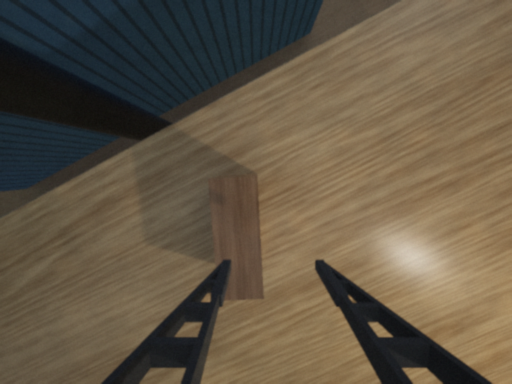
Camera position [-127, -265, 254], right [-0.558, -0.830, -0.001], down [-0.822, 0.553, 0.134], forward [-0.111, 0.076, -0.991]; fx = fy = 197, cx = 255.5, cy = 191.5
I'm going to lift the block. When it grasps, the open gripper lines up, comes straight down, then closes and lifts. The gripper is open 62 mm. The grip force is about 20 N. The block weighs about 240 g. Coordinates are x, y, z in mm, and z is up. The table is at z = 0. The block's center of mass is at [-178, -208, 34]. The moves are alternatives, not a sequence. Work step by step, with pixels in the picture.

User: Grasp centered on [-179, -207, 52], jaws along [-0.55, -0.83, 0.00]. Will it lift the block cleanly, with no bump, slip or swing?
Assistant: Open fingertips: [209, 236] and [267, 236]
Their height above the table: 52 mm
Way in: clear.
The fingers overlap it by 16 mm from their tips.
Width at the pads: 47 mm
Once gripped, the pads press on it head-on.
Weight: about 240 g
Center of mass: [239, 230], 1 mm horizontally from the middle of where it's gripped
The pads can hold that.
Answer: Yes.

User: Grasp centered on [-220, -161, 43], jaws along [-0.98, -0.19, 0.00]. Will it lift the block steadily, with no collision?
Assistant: Open fingertips: [207, 265] and [245, 301]
Their height above the table: 43 mm
Way in: clear.
The fingers overlap it by 24 mm from their tips.
They meet a corner or a slope.
That's too steep for friction to hold.
Answer: No

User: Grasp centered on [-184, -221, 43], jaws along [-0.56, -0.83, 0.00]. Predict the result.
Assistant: Open fingertips: [224, 230] and [279, 230]
Their height above the table: 43 mm
Way in: a finger hits the block at [214, 242].
Answer: A finger hits the block on the way in.
